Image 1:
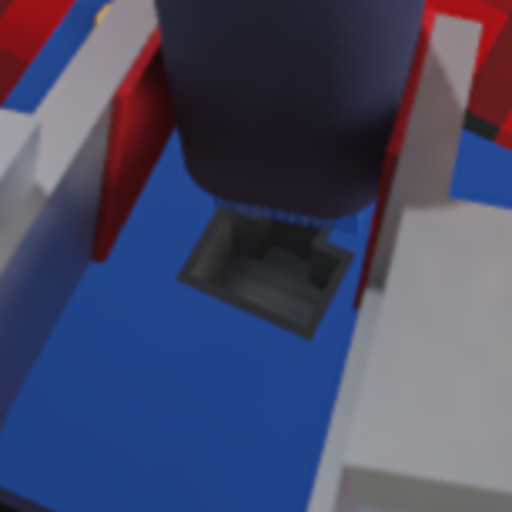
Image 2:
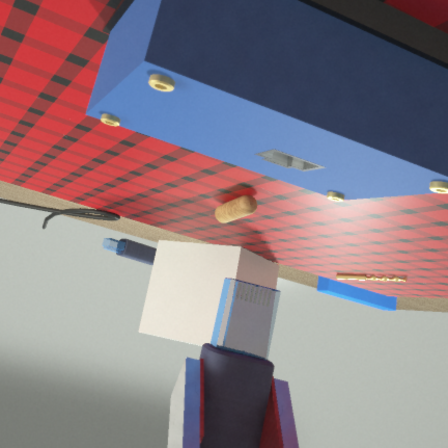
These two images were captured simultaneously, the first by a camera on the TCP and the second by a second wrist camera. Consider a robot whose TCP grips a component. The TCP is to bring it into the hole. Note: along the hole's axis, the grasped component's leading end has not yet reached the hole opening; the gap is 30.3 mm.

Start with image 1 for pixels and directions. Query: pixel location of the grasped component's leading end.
(297, 184)

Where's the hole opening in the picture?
(267, 266)

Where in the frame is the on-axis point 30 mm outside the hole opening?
(262, 170)

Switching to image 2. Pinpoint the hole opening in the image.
(289, 160)

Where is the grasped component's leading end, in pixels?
(252, 283)

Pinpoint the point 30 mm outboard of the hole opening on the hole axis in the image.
(264, 285)

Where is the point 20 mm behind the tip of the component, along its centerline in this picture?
(233, 376)

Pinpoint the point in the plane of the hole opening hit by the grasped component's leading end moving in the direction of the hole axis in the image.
(278, 156)

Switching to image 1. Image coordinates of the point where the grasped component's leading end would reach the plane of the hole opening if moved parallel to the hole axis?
(296, 279)

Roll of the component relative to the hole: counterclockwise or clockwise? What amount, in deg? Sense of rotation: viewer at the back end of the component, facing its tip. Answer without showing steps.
14° counterclockwise

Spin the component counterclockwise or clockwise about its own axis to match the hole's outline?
Clockwise

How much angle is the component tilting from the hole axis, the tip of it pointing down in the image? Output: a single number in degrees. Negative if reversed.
0

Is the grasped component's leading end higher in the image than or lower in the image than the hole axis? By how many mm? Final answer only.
1.1 mm lower

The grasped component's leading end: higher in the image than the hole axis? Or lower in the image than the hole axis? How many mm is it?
1.1 mm lower
